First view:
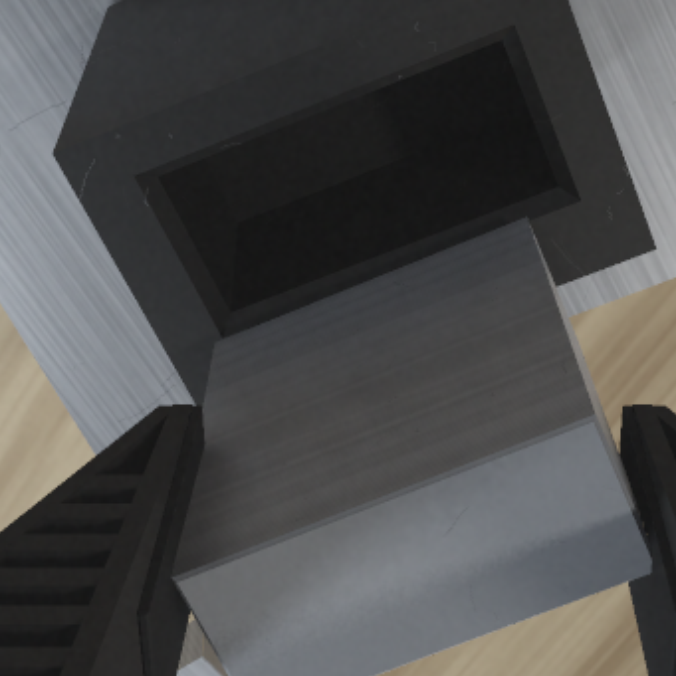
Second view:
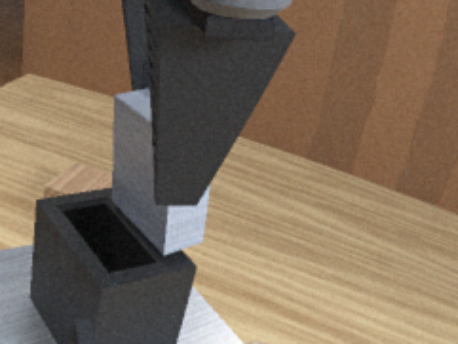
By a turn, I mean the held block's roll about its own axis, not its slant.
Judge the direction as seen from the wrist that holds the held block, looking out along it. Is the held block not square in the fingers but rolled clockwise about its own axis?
No
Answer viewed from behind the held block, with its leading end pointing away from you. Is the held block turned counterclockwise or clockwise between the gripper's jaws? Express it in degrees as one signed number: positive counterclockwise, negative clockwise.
+23
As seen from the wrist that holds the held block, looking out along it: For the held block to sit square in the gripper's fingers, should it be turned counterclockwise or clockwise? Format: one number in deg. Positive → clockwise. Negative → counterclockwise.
+23
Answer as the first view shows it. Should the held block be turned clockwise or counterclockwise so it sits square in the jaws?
Clockwise
